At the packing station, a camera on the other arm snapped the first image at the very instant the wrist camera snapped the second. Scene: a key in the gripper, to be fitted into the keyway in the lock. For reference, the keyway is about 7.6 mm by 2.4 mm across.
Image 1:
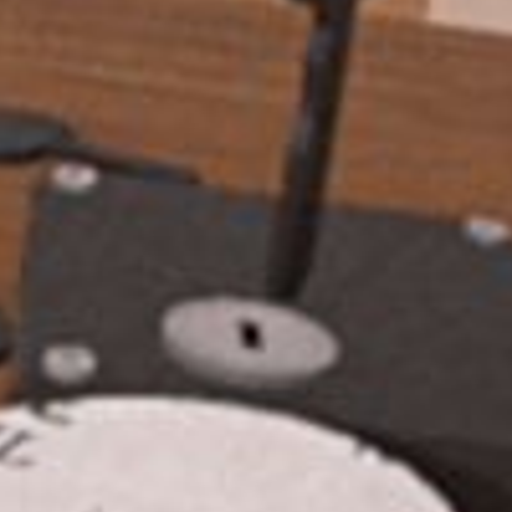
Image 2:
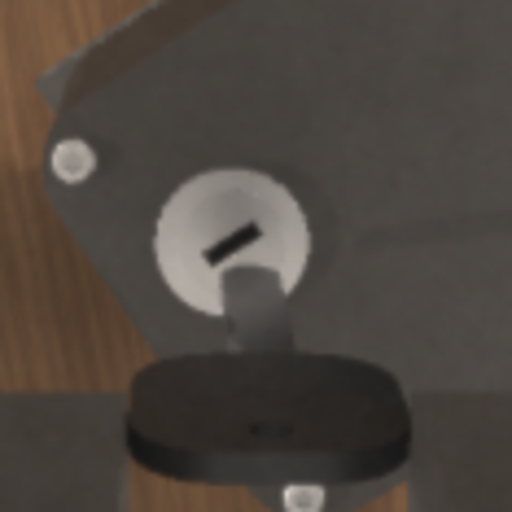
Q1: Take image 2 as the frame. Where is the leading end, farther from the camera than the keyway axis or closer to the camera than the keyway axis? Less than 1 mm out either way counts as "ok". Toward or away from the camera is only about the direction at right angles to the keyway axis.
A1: Farther
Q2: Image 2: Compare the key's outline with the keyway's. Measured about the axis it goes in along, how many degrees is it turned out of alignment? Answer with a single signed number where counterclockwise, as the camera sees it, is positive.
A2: -33 degrees
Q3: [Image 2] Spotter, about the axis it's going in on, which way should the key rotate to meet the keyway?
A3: Counterclockwise
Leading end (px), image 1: [283, 299]
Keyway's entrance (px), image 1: [250, 335]
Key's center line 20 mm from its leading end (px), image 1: [313, 120]
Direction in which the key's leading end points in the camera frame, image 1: [-0.11, 0.85, 0.52]
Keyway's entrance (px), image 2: [232, 244]
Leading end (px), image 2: [247, 272]
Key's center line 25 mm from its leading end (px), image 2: [256, 341]
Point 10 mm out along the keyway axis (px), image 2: [234, 267]
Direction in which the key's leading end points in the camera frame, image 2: [0.00, -0.29, 0.96]
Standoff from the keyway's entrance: 4 mm
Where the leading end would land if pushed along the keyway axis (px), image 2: [246, 262]
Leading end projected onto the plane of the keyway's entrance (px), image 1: [276, 337]
